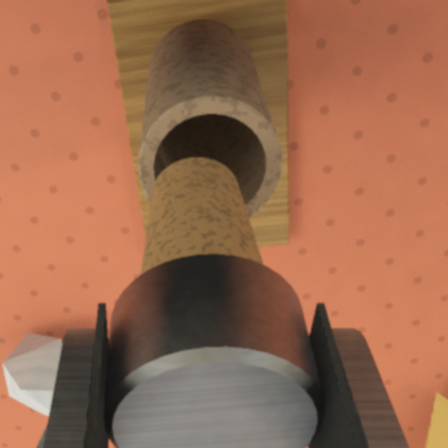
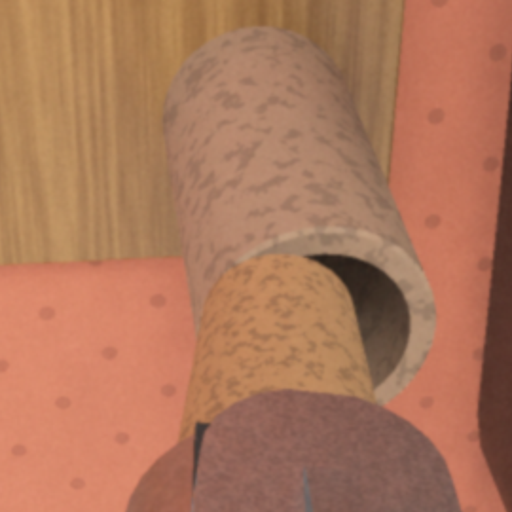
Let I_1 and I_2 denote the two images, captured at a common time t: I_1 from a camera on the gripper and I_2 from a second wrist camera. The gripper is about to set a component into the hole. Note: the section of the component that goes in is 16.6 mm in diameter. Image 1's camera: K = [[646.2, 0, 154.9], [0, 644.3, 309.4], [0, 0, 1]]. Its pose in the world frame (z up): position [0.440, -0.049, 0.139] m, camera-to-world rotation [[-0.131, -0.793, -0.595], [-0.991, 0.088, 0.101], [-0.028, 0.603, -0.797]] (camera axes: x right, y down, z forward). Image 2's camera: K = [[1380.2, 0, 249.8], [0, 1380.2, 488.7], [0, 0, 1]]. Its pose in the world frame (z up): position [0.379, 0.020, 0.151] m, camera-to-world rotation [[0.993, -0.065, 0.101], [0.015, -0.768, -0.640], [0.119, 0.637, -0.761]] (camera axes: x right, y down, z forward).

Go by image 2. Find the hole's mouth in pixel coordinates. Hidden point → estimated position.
(318, 336)

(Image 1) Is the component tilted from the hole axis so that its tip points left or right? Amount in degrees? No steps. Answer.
0.9° left

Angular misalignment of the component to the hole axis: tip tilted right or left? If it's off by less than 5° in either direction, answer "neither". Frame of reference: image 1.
neither

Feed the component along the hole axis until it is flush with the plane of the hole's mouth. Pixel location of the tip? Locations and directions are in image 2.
(276, 314)

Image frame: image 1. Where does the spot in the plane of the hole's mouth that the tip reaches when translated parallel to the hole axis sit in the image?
(195, 193)

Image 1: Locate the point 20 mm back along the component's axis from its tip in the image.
(202, 281)

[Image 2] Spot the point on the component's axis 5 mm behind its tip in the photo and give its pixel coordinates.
(279, 352)

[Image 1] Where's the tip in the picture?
(195, 195)

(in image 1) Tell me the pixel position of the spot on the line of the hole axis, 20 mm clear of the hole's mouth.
(215, 236)

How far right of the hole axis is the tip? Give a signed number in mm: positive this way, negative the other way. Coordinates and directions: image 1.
-2.4

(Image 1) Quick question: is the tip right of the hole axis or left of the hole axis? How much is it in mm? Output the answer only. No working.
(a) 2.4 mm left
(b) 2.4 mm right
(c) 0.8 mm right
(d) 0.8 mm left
a

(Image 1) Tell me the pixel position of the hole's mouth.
(209, 168)

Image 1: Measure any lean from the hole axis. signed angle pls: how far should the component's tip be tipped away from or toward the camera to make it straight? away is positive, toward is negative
+6.8°

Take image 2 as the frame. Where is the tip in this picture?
(278, 320)

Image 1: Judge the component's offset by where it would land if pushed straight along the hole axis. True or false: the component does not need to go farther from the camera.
True

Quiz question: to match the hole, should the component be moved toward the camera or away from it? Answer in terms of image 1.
Toward it

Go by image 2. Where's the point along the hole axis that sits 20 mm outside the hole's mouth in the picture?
(357, 476)
